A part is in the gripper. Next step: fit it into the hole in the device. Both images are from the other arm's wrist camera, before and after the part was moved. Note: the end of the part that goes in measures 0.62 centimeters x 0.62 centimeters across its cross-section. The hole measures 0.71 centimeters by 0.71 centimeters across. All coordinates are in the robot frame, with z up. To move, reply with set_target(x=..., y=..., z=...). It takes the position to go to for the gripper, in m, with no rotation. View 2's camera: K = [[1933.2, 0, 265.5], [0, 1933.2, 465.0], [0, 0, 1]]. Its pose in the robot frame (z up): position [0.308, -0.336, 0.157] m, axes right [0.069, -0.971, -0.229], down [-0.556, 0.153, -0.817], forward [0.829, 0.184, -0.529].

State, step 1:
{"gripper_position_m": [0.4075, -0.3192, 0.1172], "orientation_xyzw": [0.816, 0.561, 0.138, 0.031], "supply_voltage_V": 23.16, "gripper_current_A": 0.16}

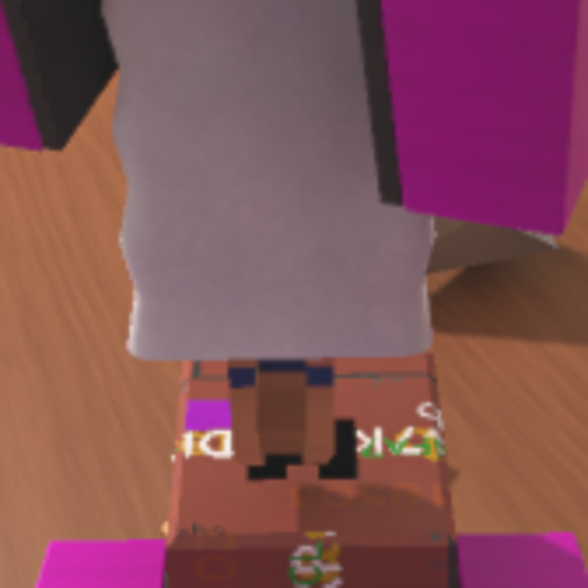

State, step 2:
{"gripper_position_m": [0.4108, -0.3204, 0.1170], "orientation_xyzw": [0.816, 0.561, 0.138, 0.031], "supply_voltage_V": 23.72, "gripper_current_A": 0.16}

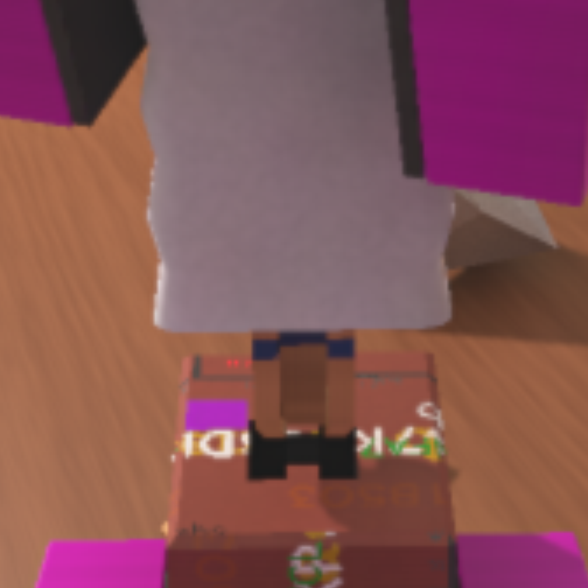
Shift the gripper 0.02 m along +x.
set_target(x=0.4308, y=-0.3204, z=0.1170)
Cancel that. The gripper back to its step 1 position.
set_target(x=0.4075, y=-0.3192, z=0.1172)
